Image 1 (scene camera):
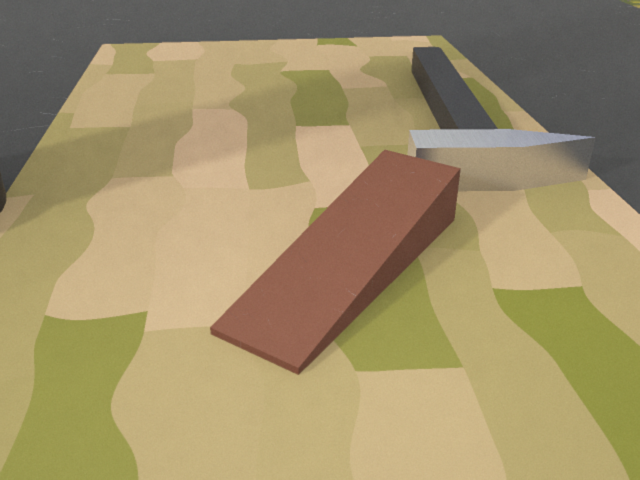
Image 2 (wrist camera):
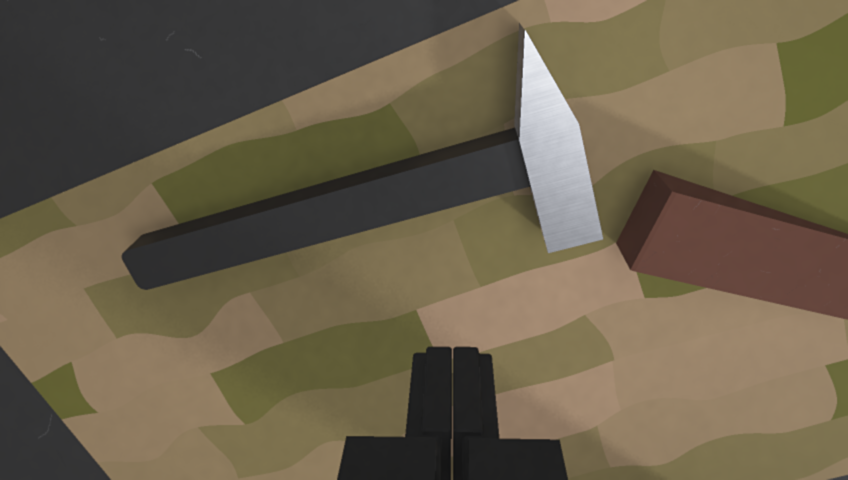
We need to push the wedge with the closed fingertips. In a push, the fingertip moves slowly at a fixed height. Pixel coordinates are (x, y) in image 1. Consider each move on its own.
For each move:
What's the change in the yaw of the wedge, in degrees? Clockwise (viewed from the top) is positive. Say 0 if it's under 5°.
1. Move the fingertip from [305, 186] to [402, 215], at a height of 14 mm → 28
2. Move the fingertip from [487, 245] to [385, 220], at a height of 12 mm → -19
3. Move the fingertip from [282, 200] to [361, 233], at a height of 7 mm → 0
